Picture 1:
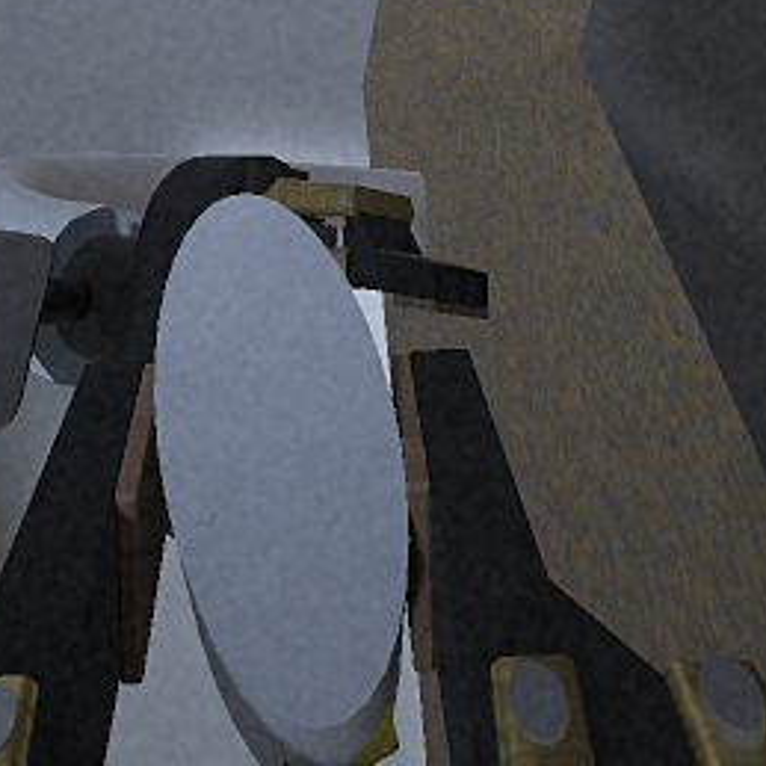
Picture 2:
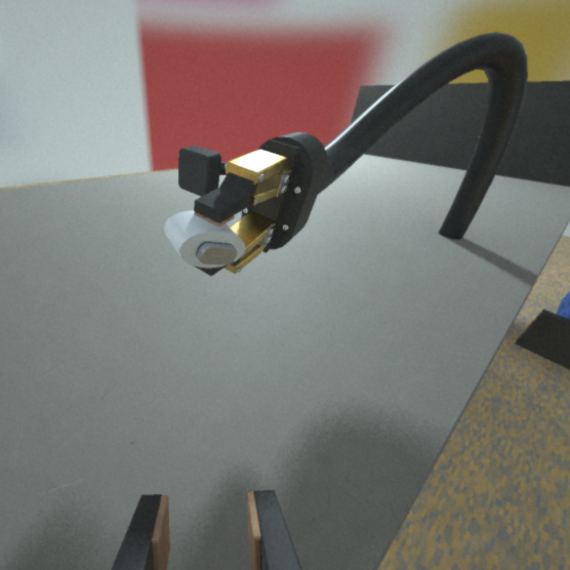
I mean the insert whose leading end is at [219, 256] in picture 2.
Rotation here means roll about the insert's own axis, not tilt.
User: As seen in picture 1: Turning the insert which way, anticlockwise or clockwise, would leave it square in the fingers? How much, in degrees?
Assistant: clockwise, 16 degrees
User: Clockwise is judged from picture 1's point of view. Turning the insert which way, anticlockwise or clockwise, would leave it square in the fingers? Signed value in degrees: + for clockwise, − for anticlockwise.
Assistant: 16
